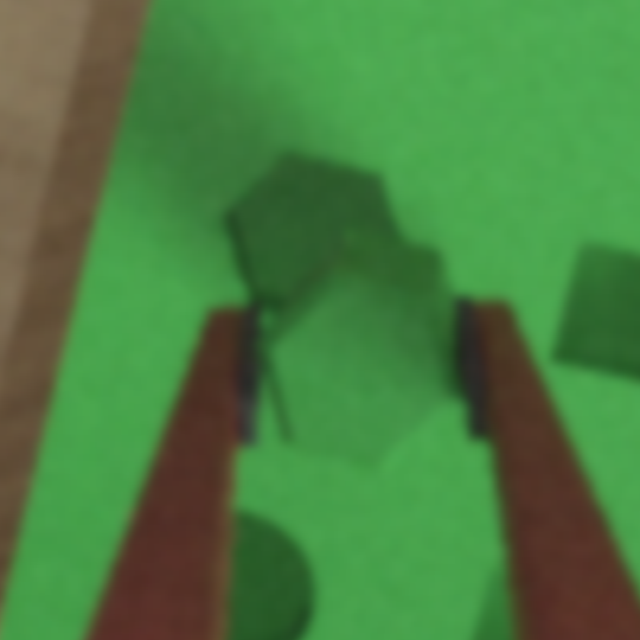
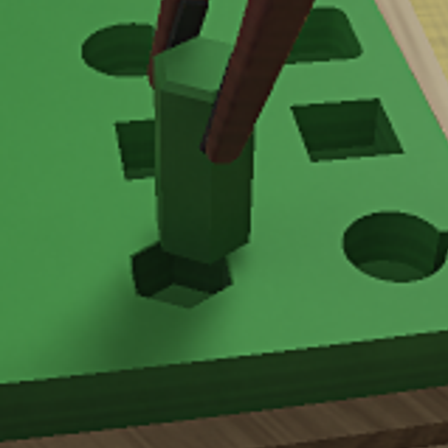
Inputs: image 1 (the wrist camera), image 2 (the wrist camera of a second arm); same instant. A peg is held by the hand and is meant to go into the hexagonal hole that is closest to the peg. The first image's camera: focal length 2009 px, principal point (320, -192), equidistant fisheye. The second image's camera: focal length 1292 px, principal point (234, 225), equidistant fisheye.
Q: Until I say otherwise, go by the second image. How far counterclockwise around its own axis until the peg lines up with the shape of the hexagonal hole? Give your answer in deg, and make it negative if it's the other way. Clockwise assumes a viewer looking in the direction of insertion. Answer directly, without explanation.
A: 1

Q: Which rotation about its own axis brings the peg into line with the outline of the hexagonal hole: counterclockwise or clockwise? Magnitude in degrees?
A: Counterclockwise, 1°

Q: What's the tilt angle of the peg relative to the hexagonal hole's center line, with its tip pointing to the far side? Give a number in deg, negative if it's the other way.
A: 2

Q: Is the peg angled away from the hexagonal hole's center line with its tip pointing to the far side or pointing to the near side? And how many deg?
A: Far side, 2°

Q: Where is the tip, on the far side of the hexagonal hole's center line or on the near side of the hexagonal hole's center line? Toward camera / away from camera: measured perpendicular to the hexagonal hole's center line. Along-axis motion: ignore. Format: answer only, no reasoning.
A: Far side

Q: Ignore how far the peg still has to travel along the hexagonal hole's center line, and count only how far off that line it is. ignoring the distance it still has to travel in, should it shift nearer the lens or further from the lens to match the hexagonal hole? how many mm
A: nearer the lens, 7.8 mm
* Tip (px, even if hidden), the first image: (380, 309)
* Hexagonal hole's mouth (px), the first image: (314, 241)
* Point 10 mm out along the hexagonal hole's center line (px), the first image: (309, 255)
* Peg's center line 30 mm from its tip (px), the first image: (360, 367)
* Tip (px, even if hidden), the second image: (202, 234)
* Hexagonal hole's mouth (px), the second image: (180, 269)
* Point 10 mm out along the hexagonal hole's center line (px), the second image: (180, 220)
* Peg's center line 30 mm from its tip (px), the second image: (204, 81)
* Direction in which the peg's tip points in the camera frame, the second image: [-0.03, 0.73, 0.69]
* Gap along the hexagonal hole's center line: 0.4 mm
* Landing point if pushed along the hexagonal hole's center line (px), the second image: (202, 236)
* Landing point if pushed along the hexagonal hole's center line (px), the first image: (380, 308)
